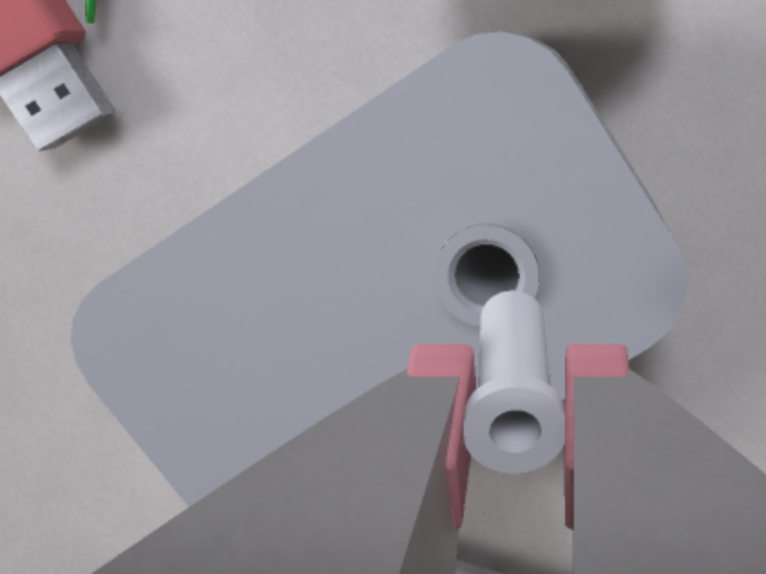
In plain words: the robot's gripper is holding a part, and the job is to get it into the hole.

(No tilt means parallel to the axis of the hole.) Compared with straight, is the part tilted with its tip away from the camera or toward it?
It's tilted with its tip toward the camera.
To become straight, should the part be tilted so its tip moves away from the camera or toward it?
It should be tilted so its tip moves away from the camera.
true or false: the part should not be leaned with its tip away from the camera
false
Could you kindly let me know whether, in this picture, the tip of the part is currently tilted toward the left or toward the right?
The tip is tilted toward the left.
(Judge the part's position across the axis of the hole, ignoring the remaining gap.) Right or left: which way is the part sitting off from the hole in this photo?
right
